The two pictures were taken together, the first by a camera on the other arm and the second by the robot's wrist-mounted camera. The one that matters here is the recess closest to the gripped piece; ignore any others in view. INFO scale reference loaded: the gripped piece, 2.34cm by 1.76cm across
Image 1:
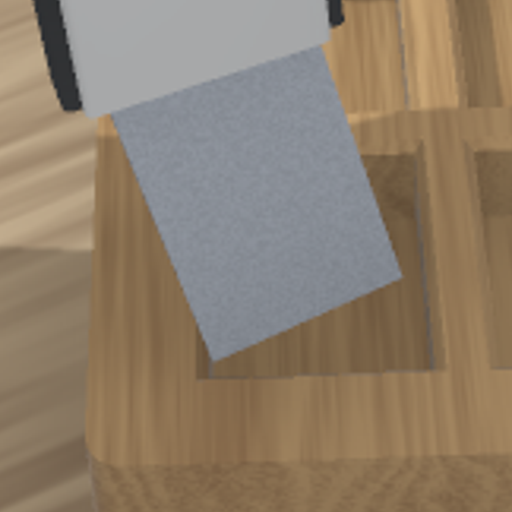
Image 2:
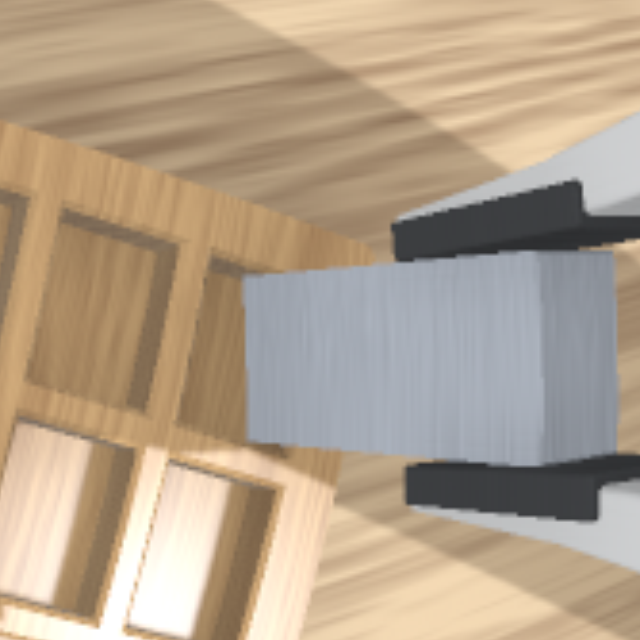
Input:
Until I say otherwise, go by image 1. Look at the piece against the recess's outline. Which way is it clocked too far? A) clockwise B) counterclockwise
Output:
B

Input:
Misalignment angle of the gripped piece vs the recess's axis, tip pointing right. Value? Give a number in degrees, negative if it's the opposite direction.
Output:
+12

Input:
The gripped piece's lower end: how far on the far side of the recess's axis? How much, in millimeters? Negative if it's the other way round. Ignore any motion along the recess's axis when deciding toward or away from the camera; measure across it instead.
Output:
-0.5

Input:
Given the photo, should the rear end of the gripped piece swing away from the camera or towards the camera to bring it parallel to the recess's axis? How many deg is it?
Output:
0 degrees

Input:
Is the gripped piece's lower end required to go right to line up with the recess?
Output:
yes

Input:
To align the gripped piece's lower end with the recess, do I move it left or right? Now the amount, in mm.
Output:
right, 4.2 mm

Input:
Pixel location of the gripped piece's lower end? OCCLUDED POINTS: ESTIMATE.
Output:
(266, 231)

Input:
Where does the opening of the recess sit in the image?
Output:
(315, 253)

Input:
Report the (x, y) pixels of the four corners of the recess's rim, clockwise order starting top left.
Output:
(205, 154), (414, 146), (434, 362), (207, 370)

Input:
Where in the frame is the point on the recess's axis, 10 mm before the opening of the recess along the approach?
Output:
(310, 174)

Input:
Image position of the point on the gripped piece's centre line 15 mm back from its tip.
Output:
(220, 112)

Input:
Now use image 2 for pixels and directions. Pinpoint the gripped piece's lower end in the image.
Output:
(287, 356)

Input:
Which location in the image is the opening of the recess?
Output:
(252, 354)

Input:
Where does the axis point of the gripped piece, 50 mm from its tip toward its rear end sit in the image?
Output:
(547, 356)

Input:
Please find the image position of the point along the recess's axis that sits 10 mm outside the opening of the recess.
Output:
(284, 350)

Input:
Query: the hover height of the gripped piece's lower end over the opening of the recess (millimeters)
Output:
3.6 mm

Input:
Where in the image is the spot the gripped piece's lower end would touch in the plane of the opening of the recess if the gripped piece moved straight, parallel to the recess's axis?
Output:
(275, 358)

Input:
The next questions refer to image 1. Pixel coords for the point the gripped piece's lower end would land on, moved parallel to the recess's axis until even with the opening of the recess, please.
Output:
(268, 260)

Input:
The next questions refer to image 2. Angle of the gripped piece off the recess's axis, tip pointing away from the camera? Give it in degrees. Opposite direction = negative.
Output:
-11

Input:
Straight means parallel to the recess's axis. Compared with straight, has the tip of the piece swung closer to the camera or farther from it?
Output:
closer
